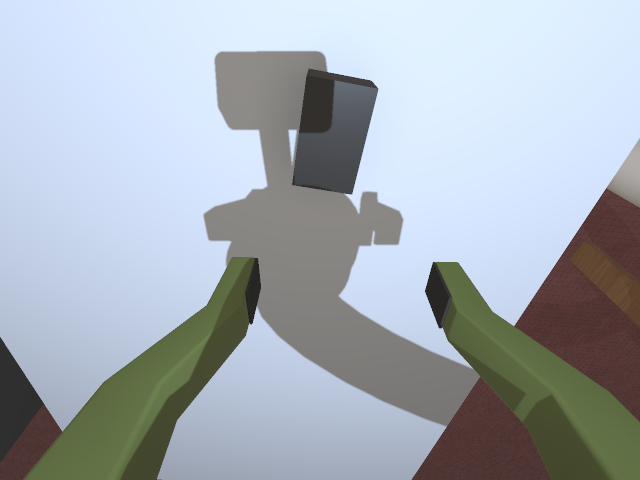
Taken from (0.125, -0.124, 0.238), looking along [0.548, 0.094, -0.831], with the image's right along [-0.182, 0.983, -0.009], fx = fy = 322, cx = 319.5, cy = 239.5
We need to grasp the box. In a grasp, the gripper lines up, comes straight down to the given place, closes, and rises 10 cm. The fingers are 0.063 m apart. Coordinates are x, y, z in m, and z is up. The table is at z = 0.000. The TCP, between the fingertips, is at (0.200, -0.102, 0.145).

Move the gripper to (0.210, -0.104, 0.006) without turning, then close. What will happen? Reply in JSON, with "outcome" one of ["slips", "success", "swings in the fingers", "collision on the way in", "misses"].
{"outcome": "success"}

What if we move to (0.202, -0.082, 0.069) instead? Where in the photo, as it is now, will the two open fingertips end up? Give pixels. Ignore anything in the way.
(314, 195) and (422, 198)

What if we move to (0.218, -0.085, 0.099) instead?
(302, 247) and (422, 250)

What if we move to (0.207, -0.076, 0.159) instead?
(322, 323) and (497, 327)

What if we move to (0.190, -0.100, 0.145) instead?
(267, 253) and (443, 257)

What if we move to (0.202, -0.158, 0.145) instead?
(101, 254) and (276, 258)

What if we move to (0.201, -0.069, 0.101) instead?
(338, 227) and (464, 230)

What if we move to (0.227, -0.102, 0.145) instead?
(254, 323) and (404, 326)

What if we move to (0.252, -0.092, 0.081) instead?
(284, 272) and (384, 275)
